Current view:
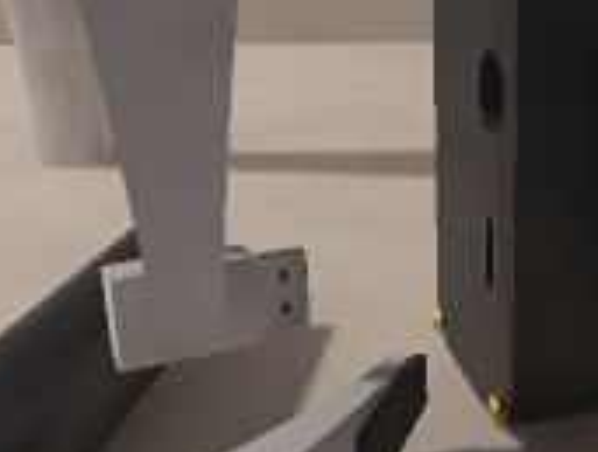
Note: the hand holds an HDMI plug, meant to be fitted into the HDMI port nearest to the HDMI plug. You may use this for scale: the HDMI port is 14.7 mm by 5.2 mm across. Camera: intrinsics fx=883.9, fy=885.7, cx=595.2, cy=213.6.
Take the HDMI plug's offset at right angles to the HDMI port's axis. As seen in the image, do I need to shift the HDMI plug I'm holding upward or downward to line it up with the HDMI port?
upward

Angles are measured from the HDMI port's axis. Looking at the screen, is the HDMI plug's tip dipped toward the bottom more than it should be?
No

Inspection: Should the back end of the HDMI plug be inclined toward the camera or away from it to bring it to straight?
The back end should be inclined 11° away from the camera.

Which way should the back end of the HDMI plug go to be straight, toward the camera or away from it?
Away from the camera, by 11°.
